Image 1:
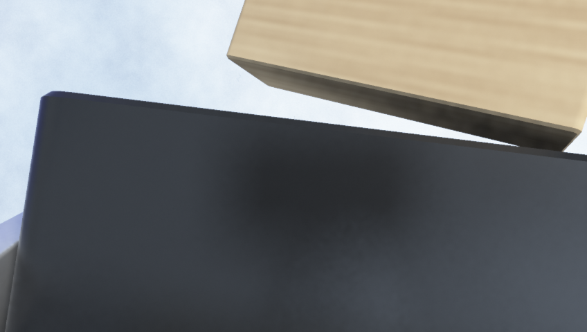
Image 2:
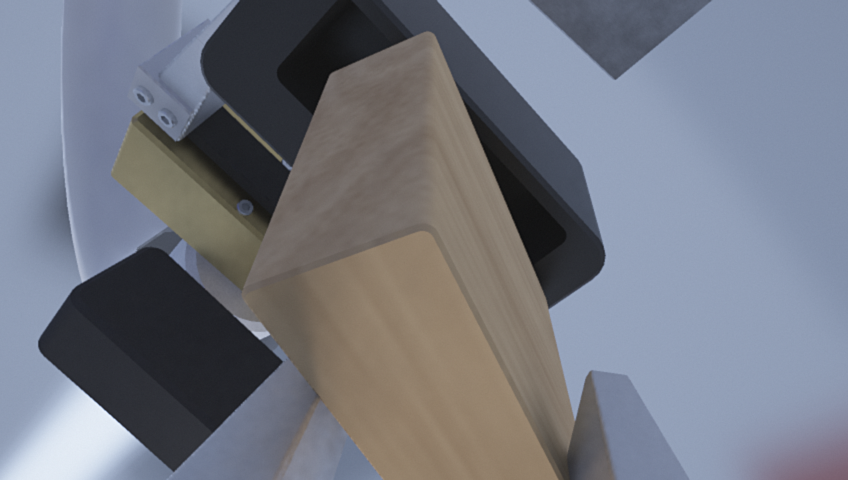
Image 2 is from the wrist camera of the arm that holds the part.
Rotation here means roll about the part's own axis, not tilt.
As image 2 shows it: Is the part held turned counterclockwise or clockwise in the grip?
counterclockwise

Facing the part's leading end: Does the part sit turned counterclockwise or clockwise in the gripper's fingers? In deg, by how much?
27 degrees clockwise

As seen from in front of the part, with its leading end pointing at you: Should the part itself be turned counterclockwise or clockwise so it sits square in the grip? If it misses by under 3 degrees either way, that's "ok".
counterclockwise
